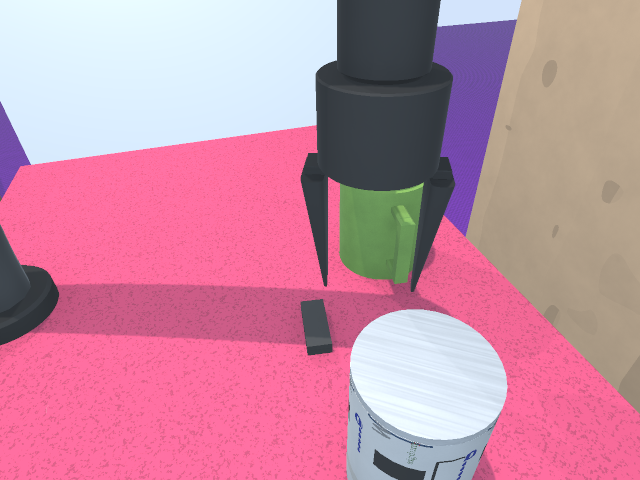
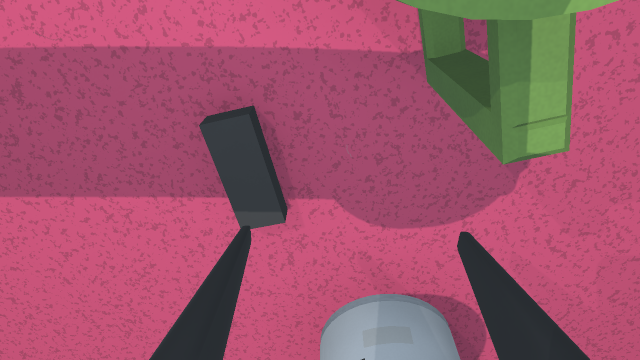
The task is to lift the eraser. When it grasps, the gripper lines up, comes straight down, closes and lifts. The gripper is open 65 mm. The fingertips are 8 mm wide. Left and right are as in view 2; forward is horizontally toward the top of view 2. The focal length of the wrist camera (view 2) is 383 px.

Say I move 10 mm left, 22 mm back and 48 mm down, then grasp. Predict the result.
A finger hits the eraser on the way in.

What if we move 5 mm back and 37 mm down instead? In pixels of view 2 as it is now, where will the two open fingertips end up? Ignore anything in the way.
(268, 189) and (428, 193)

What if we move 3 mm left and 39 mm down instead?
(259, 175) and (420, 180)

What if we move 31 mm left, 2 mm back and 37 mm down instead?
(192, 182) and (353, 186)

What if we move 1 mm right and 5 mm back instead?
(256, 246) and (459, 251)
